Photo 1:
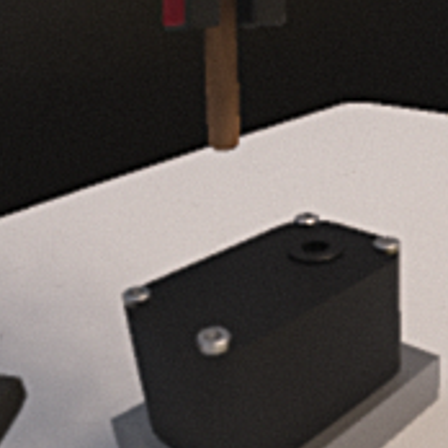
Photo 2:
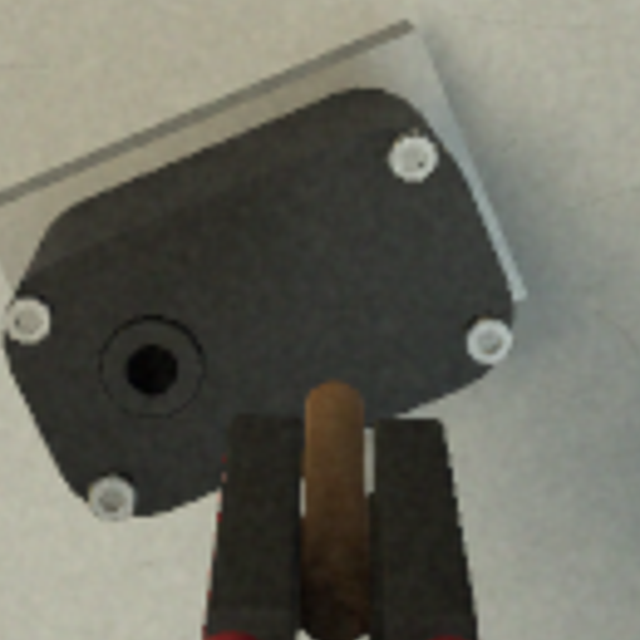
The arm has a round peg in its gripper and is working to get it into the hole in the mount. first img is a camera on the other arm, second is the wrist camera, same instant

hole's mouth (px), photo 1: [315, 246]
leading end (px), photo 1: [224, 149]
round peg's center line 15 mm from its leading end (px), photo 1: [221, 76]
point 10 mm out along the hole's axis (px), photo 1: [312, 207]
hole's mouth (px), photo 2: [151, 370]
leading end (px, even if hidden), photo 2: [335, 403]
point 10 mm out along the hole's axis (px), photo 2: [147, 398]
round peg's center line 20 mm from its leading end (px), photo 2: [335, 506]
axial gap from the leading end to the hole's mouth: 30 mm
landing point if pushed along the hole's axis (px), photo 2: [318, 317]
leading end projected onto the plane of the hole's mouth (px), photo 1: [238, 278]

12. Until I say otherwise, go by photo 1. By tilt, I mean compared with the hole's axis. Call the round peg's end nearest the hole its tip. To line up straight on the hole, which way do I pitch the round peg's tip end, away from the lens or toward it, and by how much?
Away from the lens, 8°

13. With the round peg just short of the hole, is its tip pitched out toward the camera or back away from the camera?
Out toward the camera

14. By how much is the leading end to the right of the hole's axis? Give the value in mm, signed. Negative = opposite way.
-19

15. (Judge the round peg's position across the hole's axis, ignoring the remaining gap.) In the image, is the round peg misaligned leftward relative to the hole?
Yes

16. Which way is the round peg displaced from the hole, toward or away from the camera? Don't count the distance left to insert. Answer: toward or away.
toward

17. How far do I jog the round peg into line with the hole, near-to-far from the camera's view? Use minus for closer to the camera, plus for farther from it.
+14 mm

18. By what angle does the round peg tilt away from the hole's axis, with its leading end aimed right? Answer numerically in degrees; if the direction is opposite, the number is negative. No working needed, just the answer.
-1
